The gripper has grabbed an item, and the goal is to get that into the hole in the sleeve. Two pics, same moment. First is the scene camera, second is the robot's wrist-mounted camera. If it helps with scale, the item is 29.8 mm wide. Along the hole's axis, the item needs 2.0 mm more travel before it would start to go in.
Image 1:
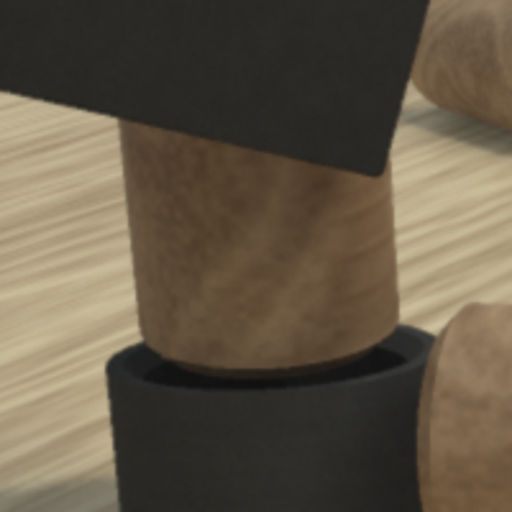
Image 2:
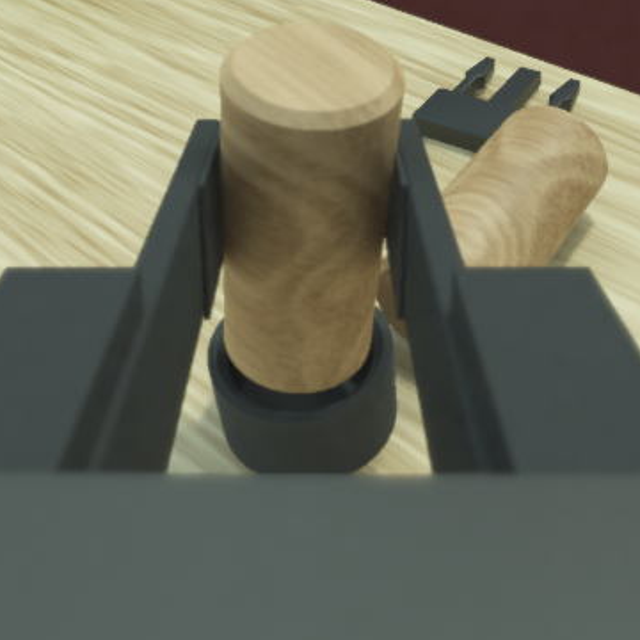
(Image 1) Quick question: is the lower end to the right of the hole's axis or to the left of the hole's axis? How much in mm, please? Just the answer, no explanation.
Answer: 0.2 mm left
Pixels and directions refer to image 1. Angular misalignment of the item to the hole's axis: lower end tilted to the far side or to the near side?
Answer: Far side
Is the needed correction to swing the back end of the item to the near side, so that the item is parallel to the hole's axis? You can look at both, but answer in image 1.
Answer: No
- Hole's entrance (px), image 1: (274, 354)
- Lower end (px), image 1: (271, 336)
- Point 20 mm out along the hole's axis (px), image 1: (260, 180)
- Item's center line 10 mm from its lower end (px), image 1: (264, 253)
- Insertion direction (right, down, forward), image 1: [0.04, 0.94, 0.34]
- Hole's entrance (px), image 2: (299, 346)
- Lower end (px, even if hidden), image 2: (297, 340)
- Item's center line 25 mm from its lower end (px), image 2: (302, 253)
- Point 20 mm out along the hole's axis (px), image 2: (288, 276)
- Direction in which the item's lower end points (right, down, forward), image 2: [-0.04, 0.75, 0.65]
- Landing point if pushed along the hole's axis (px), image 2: (298, 346)
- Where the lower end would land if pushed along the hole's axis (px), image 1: (272, 353)
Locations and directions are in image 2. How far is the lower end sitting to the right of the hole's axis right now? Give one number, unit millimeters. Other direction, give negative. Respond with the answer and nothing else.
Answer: -0.3
